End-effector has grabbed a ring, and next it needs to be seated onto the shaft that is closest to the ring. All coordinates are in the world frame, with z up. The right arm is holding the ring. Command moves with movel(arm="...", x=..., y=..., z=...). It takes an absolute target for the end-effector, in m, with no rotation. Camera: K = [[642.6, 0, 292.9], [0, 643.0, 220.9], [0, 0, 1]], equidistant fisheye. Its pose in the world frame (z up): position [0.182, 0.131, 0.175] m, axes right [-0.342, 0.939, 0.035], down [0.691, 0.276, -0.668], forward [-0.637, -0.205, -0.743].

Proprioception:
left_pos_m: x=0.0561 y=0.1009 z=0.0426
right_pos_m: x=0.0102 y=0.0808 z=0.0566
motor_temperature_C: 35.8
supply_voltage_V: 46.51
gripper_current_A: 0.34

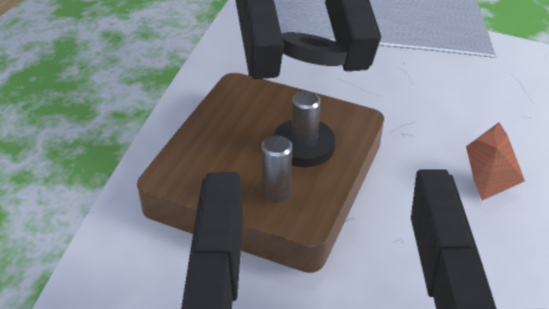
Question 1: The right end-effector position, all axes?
x=0.0102 y=0.0808 z=0.0566
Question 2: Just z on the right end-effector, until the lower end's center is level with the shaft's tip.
movel(arm="right", x=0.0102, y=0.0808, z=0.0386)
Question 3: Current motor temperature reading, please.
35.8 C
